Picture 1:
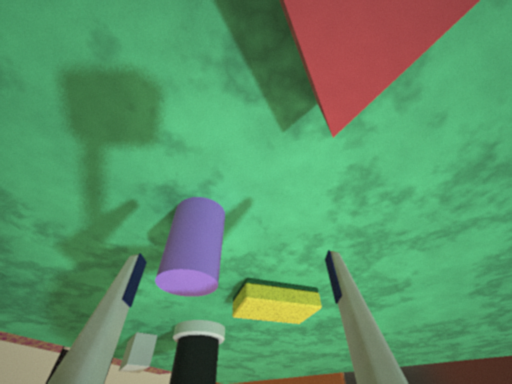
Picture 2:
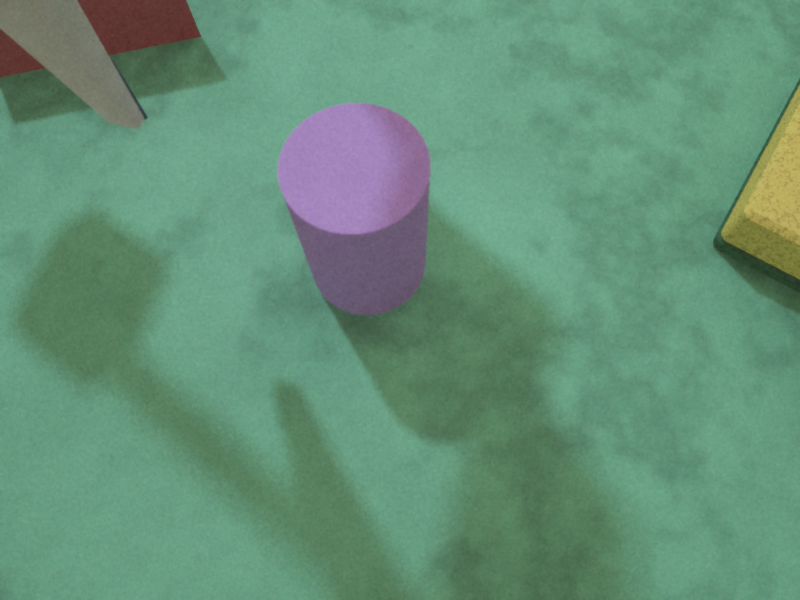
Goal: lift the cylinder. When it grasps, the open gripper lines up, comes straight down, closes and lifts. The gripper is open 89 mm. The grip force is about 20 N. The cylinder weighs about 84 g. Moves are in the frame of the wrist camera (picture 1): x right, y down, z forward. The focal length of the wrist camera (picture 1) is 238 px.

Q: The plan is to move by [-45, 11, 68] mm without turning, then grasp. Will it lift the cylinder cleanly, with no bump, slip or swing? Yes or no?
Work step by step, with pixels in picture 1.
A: Open fingertips: [127, 247] and [242, 245]
Their height above the table: 36 mm
Way in: clear.
The fingers overlap it by 28 mm from their tips.
Width at the pads: 43 mm
Once gripped, the pads press on it head-on.
Weight: about 84 g
Center of mass: [195, 244], 4 mm horizontally from the middle of where it's gripped
The pads can hold that.
Answer: Yes
